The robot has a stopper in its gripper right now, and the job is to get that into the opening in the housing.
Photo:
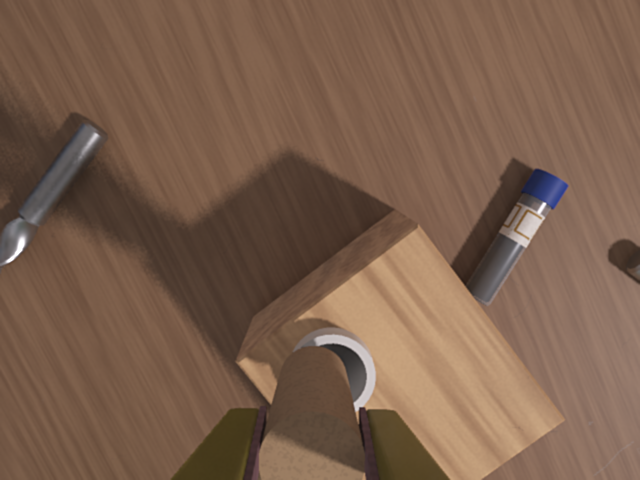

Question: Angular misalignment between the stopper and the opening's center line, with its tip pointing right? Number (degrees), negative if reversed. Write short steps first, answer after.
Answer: Tip at [313, 378]
30 mm back along its center line: [312, 434]
If it were straight, that would be at [312, 434]
The difference has a component of 0.0 px right
At about 5.17 px/mm, that's 0.0 / 5.17 = 0.0 mm
Its tail end leans asin(0.0 / 30) = 0° that way
Answer: 0
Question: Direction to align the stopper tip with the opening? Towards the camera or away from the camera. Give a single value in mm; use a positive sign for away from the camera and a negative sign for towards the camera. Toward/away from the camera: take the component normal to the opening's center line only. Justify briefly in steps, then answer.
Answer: Tip at [313, 378], opening at [331, 377]
Gap along the axis ≈ 8.6 mm
Pushed straight in, it lands at [313, 366]
Its miss has a component of 11.6 px towards the camera
Scale that way ≈ 3.73 px/mm
Offset = 11.6 / 3.73 = 3.1 mm
Answer: 3.1
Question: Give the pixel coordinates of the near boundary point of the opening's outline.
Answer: [330, 343]
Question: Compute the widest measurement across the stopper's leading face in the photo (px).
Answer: 67
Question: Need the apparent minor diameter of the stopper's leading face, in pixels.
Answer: 64
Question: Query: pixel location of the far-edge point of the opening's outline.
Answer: [332, 410]
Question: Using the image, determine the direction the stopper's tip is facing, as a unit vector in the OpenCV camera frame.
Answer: [-0.01, -0.13, 0.99]
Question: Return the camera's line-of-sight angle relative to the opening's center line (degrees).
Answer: 21
